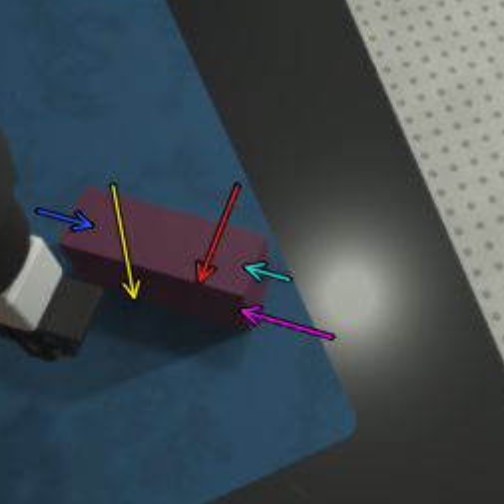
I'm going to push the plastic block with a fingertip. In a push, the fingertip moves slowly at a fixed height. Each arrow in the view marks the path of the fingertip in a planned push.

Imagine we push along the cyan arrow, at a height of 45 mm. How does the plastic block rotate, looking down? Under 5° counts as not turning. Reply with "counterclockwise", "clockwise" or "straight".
straight
